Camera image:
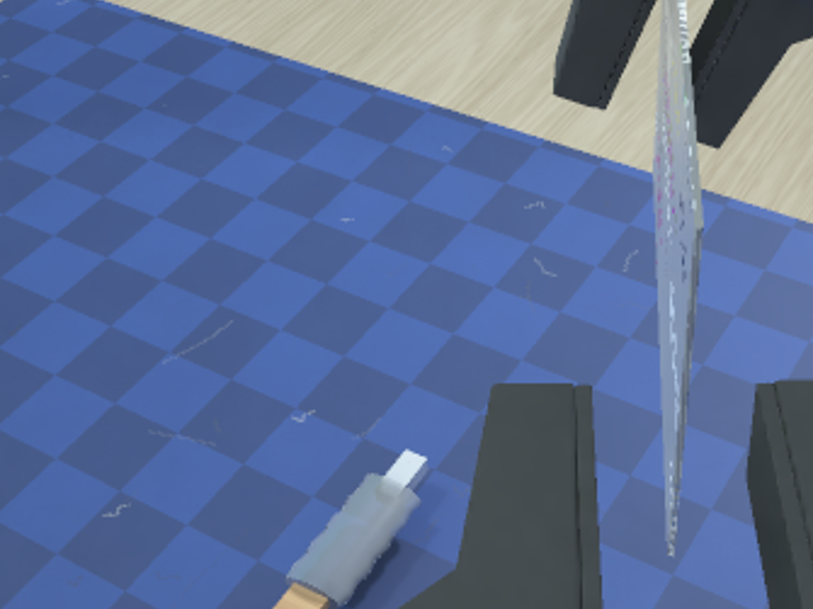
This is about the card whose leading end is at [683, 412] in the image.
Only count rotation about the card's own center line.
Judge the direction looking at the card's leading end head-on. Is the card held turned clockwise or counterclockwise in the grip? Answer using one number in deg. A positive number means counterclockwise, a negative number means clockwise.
20

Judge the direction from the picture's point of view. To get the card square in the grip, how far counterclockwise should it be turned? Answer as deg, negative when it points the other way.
-20

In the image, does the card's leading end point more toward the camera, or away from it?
toward
